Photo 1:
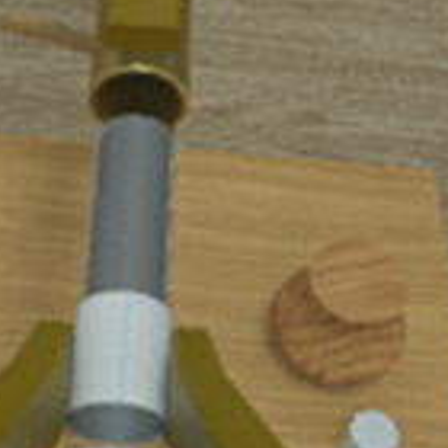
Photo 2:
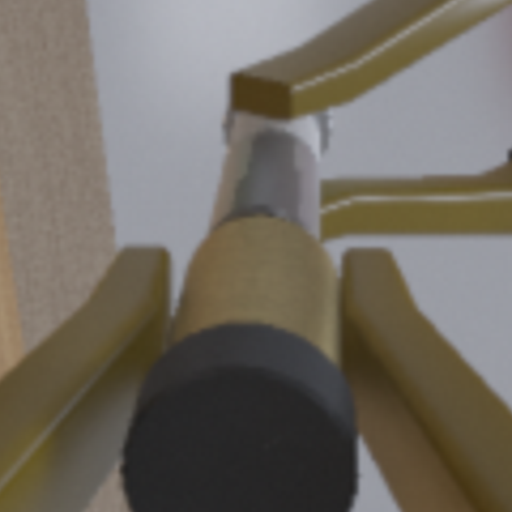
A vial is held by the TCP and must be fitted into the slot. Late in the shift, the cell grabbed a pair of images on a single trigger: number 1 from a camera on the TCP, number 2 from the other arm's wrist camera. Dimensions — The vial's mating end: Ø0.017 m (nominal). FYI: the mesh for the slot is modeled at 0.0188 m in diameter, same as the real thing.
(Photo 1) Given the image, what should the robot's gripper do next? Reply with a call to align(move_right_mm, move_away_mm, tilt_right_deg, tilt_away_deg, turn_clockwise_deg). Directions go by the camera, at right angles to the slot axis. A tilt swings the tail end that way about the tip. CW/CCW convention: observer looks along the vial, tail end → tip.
align(-0.1, -0.6, 0, 0, 0)
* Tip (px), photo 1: (135, 140)
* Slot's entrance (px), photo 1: (138, 104)
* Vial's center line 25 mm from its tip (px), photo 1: (128, 241)
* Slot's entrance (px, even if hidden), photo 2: (261, 288)
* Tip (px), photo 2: (260, 263)
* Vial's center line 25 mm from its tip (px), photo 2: (267, 207)
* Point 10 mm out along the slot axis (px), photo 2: (264, 262)
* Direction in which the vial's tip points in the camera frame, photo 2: [-0.02, 0.28, -0.96]
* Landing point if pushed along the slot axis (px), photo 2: (257, 288)
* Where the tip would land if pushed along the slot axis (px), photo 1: (138, 106)
